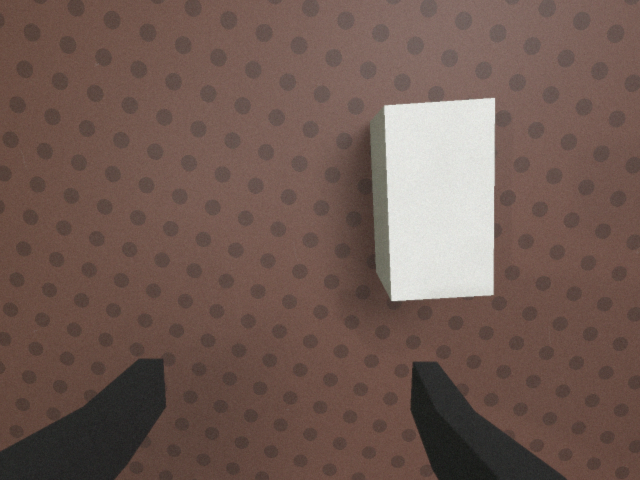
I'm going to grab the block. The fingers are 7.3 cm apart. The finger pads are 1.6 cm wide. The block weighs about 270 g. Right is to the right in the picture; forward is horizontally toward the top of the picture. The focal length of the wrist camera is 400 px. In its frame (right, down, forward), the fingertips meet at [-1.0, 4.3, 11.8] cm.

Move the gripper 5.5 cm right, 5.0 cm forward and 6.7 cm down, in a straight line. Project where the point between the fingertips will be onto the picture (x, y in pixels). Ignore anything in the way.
[425, 199]

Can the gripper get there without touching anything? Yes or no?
Yes
